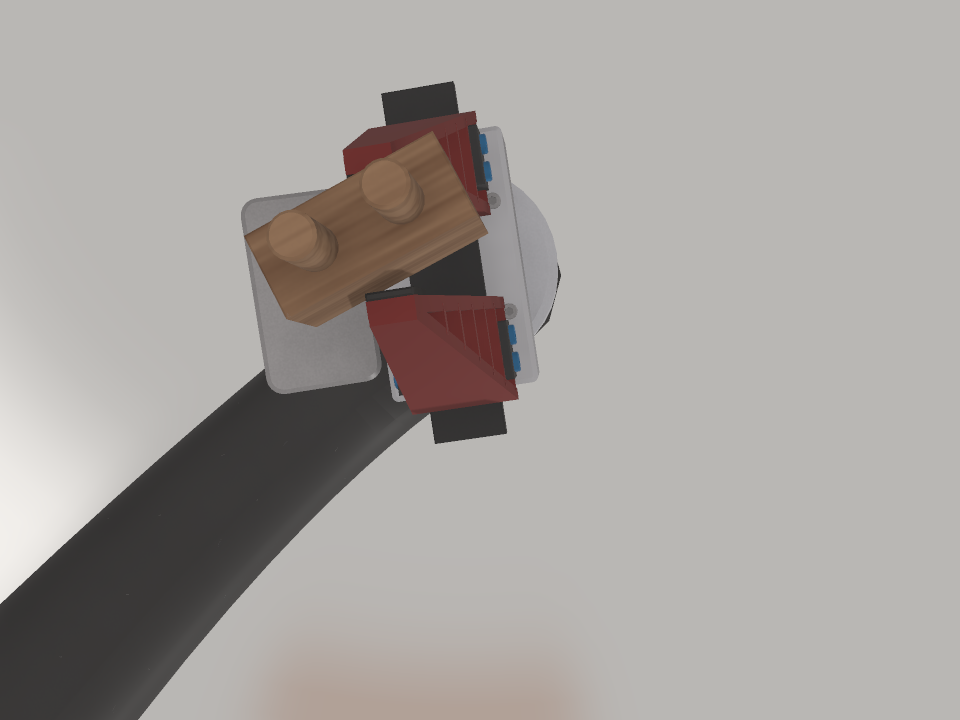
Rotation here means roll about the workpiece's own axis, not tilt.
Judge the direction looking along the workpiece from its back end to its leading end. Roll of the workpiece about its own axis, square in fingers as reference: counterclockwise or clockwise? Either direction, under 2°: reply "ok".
clockwise
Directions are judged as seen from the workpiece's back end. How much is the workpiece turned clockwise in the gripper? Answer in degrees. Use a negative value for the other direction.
20
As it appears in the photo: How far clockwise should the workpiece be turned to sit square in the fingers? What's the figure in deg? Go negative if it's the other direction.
20
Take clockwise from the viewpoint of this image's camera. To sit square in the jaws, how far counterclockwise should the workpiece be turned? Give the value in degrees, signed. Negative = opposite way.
-20
